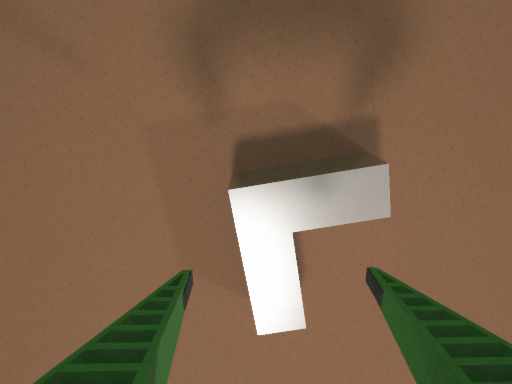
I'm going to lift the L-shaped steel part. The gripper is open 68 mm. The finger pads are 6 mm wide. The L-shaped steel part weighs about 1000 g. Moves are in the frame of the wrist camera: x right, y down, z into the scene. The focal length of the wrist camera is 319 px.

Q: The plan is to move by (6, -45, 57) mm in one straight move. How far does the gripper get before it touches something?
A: About 53 mm

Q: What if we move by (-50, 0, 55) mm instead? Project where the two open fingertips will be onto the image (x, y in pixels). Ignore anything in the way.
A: (123, 250) and (244, 249)

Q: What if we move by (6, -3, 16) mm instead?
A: (212, 260) and (366, 258)
